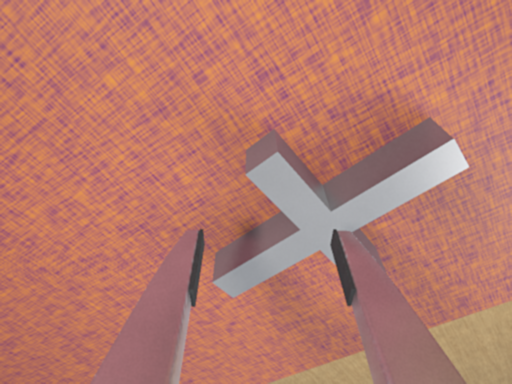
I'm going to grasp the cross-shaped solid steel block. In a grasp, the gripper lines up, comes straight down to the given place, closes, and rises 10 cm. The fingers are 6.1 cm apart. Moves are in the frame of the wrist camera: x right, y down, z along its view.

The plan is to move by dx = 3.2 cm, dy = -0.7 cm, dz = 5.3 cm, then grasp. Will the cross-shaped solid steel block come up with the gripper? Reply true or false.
true
